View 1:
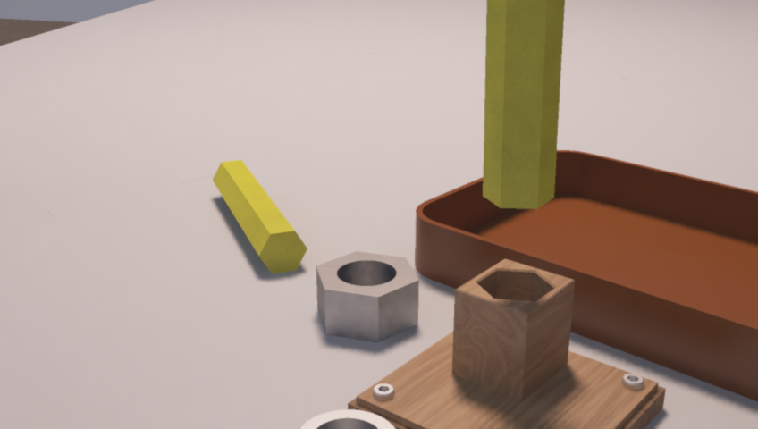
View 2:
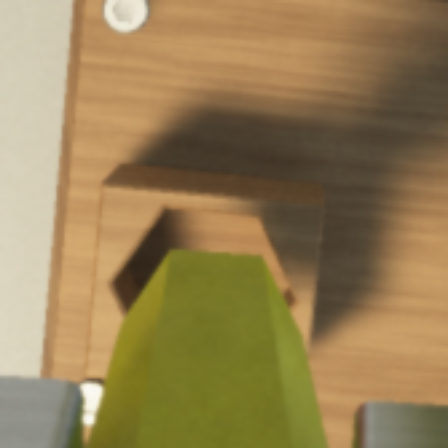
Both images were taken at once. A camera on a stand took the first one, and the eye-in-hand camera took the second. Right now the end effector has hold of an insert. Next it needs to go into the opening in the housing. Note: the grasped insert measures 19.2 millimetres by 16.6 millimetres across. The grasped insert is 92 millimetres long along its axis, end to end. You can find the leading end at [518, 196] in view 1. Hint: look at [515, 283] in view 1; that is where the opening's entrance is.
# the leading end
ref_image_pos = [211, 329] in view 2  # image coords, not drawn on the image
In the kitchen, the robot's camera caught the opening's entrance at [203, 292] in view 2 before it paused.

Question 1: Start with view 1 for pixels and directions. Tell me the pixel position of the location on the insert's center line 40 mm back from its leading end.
[523, 50]
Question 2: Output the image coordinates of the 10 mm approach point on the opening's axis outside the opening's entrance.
[517, 251]
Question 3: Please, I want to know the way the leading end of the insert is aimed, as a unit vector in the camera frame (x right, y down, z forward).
[0.02, 0.92, 0.40]
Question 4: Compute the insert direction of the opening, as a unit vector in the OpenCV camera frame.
[0.00, 0.93, 0.37]
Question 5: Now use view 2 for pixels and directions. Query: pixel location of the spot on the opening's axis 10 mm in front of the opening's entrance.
[199, 305]
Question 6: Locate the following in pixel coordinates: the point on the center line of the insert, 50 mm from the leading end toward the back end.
[209, 437]
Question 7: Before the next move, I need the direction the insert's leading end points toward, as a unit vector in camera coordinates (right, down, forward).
[-0.08, -0.13, 0.99]
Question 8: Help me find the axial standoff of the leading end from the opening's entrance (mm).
27.2 mm
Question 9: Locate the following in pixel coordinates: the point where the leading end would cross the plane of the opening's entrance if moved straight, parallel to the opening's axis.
[221, 291]
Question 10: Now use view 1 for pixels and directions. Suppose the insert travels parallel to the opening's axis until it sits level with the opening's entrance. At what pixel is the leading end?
[512, 286]
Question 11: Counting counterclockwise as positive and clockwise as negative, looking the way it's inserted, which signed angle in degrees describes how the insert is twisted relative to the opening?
2°
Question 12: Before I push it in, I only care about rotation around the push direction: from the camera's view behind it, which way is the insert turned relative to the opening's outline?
Counterclockwise
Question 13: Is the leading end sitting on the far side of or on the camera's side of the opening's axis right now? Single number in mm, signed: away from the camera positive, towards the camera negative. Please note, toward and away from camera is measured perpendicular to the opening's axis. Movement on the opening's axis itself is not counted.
-1.9
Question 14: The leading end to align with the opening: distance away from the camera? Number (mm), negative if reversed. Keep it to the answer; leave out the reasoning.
1.9
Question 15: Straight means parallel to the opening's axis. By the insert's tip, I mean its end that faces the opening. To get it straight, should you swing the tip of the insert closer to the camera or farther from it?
closer
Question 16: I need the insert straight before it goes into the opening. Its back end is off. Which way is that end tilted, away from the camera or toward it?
Toward the camera.
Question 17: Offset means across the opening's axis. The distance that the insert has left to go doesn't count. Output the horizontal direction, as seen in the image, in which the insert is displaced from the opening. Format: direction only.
left
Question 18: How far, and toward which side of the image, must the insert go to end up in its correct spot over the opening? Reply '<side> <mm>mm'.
right 0.7mm
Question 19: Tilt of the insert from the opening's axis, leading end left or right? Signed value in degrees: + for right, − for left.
1
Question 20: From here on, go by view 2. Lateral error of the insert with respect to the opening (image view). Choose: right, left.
Right
